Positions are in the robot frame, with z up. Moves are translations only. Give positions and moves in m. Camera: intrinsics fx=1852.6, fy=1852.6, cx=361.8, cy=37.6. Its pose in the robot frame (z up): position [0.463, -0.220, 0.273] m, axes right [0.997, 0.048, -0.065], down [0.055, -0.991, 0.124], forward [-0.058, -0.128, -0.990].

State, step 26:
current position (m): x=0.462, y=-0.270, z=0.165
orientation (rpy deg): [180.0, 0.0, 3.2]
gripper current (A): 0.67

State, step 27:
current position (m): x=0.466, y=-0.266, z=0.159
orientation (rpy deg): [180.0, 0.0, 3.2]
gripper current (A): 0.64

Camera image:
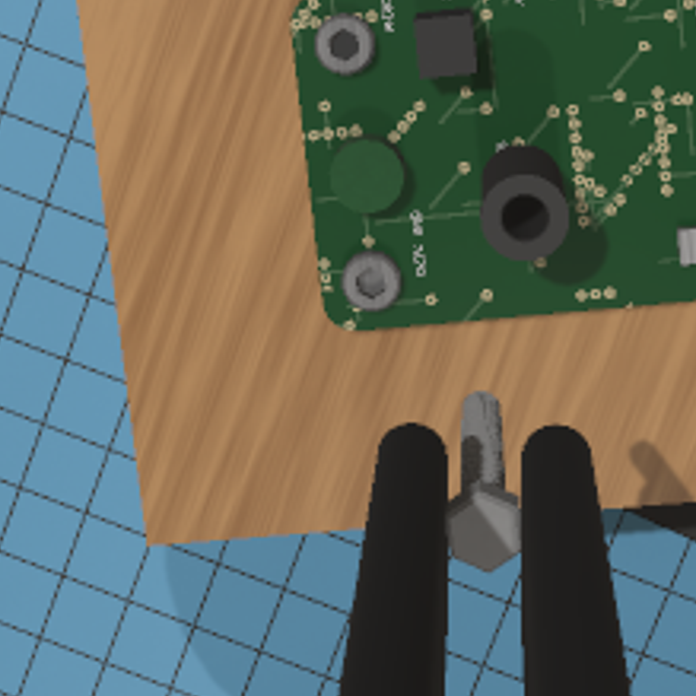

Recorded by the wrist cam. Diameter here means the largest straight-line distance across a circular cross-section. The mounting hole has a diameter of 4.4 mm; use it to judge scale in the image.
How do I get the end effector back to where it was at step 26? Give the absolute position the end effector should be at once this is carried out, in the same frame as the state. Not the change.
x=0.462, y=-0.270, z=0.165
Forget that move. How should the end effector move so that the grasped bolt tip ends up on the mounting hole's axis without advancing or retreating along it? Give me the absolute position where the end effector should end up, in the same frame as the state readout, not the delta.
x=0.470, y=-0.260, z=0.159
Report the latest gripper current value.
0.64 A
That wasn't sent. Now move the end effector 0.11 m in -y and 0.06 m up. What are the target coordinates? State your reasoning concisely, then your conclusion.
Now at x=0.466, y=-0.266, z=0.159
Move by x=0.000, y=-0.110, z=0.060
x: 0.466 + 0.000 = 0.466
y: -0.266 - 0.110 = -0.376
z: 0.159 + 0.060 = 0.219
Answer: x=0.466, y=-0.376, z=0.219
